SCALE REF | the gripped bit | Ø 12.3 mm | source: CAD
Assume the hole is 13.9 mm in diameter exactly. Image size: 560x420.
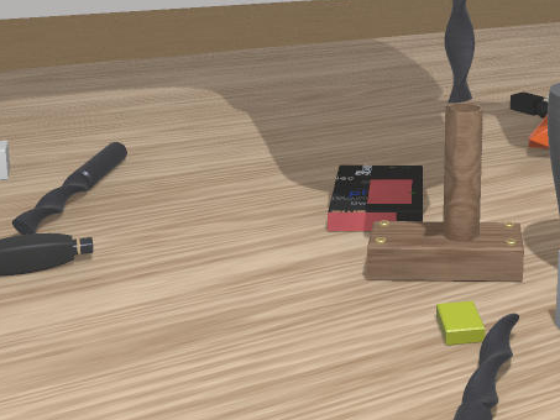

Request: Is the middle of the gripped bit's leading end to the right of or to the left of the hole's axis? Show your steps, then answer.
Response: Bottom at (460, 100), hole at (464, 107)
Gap along the axis ≈ 12.1 mm
Pushed straight in, it lands at (459, 128)
Its miss has a component of 4.2 px left
Scale that way ≈ 2.37 px/mm
Offset = 4.2 / 2.37 = 1.8 mm
Final answer: Left

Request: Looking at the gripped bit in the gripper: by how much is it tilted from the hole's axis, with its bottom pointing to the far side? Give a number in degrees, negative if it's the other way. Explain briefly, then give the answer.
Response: If it were straight, the gripped bit would be seen about 75° from end-on
It's seen about 75° from end-on
Its back end leans 75 - 75 = 0°
Final answer: 0

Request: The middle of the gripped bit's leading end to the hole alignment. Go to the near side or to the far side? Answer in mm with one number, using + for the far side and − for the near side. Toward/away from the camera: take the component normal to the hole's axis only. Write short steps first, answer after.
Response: Bottom at (460, 100), hole at (464, 107)
Gap along the axis ≈ 12.1 mm
Pushed straight in, it lands at (459, 128)
Its miss has a component of 21.1 px to the near side
Scale that way ≈ 0.66 px/mm
Offset = 21.1 / 0.66 = 32.0 mm
Final answer: 32.0

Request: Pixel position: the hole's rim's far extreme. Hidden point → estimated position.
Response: (464, 103)

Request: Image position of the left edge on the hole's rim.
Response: (448, 107)

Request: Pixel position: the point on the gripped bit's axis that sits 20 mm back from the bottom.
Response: (459, 51)

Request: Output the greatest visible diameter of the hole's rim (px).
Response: 31

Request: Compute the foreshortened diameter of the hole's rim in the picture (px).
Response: 8

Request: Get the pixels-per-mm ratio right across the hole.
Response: 2.3

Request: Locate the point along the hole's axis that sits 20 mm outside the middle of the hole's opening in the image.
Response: (465, 63)
